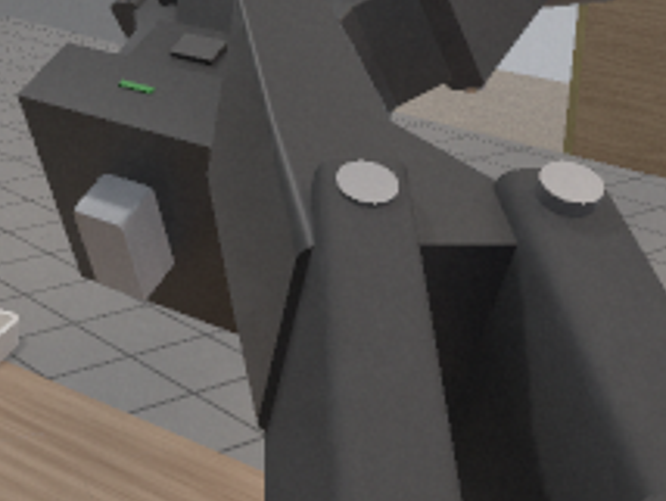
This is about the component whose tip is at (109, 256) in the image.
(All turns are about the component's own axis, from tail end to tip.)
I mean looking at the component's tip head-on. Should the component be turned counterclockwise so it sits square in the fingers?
Yes
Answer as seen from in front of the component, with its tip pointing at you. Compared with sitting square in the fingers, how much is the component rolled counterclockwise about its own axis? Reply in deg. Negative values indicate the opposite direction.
-17.5
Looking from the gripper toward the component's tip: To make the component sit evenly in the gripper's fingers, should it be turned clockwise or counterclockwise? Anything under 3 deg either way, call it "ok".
Clockwise
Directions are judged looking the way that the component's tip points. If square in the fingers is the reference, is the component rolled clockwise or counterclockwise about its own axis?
Counterclockwise
